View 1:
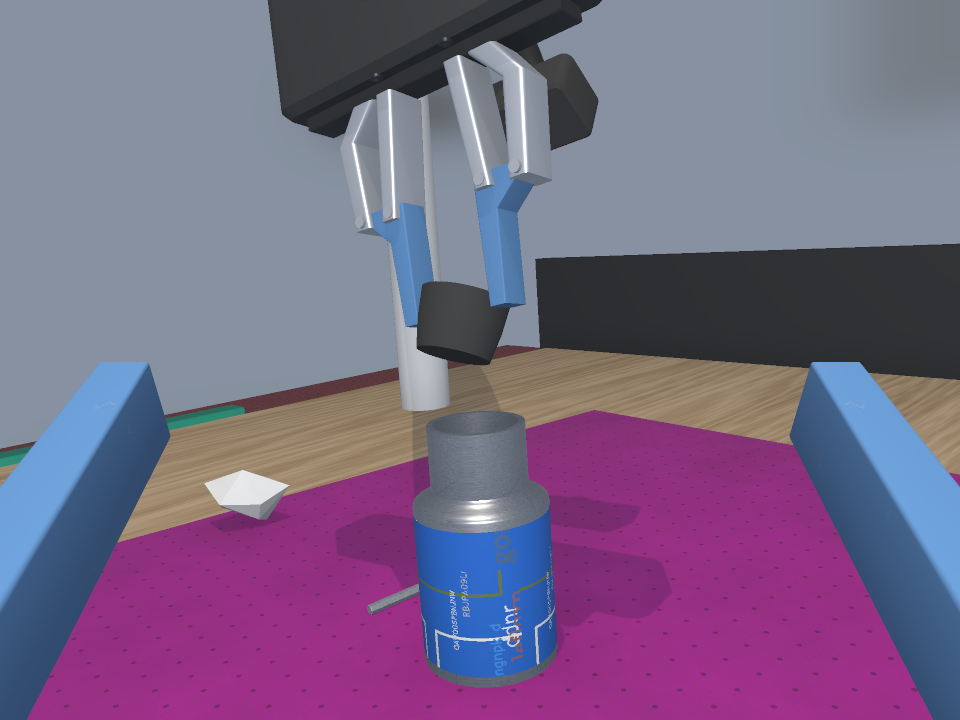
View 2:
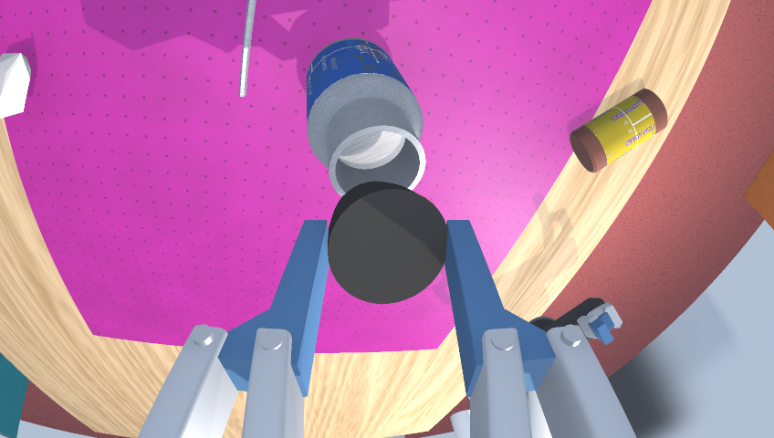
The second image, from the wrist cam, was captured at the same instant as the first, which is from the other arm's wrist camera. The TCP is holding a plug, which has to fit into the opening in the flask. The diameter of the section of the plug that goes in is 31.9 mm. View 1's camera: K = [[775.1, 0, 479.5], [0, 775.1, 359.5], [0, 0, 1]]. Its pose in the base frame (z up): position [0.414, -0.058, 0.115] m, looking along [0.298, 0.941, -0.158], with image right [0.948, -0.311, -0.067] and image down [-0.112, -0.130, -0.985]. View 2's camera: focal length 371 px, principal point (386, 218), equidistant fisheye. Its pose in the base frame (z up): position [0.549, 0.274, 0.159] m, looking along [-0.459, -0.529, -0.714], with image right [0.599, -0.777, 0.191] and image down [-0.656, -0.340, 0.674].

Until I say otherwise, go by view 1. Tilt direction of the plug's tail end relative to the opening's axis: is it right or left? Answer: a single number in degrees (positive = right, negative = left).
16
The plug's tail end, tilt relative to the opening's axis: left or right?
right
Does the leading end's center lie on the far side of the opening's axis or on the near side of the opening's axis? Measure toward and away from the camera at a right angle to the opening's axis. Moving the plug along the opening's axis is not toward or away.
far side
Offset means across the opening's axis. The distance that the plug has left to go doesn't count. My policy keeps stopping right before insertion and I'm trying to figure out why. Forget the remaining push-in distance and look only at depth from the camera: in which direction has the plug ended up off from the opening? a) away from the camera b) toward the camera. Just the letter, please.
a
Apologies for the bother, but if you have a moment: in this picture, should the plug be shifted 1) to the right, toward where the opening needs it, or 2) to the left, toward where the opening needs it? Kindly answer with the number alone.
1
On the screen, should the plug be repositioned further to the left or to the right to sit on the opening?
It should be repositioned further to the right.
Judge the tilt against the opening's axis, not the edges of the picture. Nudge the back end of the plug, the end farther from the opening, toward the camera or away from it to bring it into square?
Toward the camera
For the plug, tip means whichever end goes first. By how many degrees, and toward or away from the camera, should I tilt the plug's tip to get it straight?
18 degrees, away from the camera.
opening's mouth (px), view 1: (475, 422)
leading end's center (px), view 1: (453, 355)
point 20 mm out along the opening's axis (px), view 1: (471, 369)
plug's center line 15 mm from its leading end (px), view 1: (461, 316)
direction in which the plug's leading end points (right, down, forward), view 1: [-0.21, 0.97, -0.16]
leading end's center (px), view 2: (374, 222)
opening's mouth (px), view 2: (378, 168)
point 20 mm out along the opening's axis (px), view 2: (388, 203)
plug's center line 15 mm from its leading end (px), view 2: (384, 239)
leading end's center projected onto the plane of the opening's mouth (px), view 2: (363, 176)
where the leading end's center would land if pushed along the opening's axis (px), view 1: (458, 423)
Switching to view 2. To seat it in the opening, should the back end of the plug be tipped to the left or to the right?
left
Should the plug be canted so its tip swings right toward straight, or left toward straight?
Right
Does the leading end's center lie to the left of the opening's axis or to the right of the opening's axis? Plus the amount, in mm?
left, 6.2 mm
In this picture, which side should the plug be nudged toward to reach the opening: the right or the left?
It should be nudged toward the right.
